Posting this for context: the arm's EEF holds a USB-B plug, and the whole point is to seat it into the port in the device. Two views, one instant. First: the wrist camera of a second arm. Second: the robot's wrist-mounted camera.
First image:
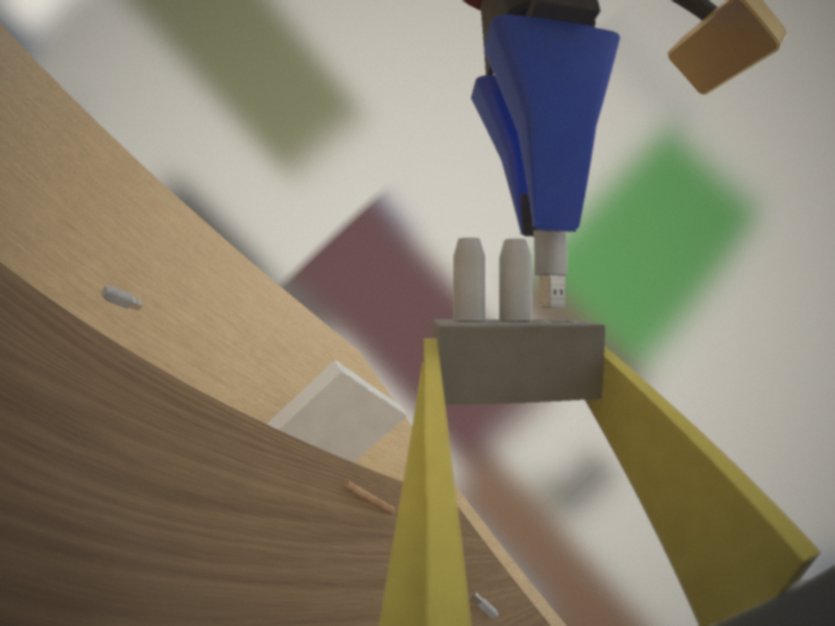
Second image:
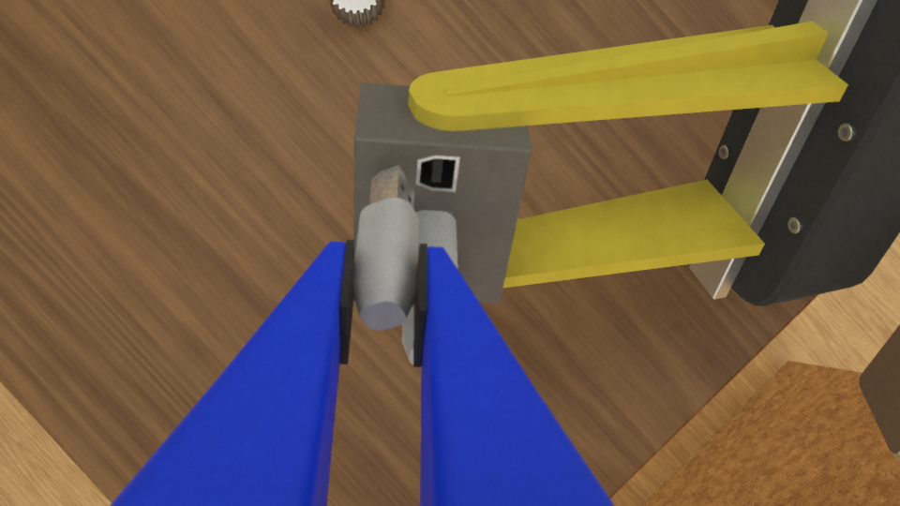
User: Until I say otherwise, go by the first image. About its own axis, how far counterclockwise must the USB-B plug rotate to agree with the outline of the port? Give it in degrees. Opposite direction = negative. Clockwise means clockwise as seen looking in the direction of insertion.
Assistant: -29

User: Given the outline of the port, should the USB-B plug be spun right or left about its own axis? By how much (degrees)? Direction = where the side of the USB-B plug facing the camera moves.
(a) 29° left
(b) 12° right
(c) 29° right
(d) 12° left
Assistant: a

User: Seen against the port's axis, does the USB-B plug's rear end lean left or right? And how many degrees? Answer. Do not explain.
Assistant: 0°

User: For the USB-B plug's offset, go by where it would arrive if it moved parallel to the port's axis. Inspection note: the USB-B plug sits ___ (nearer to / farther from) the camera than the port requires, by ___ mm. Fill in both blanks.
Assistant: Farther from, 9.7 mm

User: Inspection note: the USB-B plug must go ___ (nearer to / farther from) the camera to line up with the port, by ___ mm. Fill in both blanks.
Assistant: Nearer to, 9.7 mm
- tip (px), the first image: (551, 307)
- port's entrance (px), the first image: (559, 321)
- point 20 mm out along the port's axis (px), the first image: (559, 264)
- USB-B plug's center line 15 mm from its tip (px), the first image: (550, 267)
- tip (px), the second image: (392, 182)
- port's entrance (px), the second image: (437, 173)
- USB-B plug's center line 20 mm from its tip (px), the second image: (387, 243)
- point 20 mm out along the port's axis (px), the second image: (437, 231)
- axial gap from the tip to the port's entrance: 4.7 mm
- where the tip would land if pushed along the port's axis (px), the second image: (392, 169)
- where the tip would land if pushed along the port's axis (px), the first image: (550, 320)

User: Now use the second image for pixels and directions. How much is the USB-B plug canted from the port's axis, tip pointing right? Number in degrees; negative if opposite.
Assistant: 0

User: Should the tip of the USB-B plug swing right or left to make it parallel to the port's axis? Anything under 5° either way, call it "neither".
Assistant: neither
